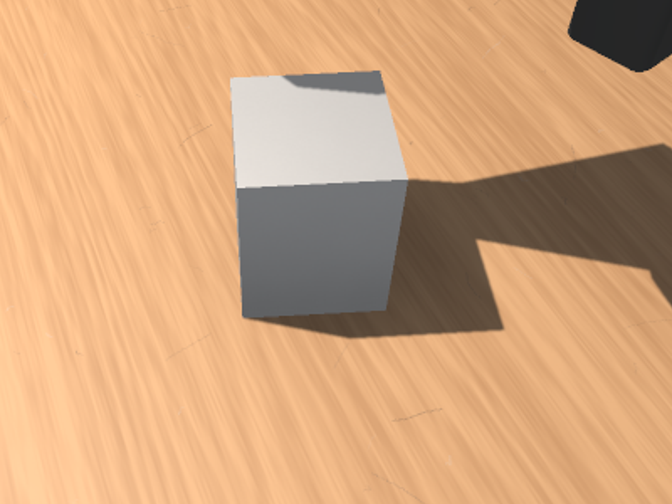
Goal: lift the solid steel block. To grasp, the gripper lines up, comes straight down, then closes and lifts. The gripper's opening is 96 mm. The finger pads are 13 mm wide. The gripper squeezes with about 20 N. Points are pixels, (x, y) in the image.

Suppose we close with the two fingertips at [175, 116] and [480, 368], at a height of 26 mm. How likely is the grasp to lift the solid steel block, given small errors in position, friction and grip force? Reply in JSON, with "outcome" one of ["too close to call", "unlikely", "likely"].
{"outcome": "too close to call"}
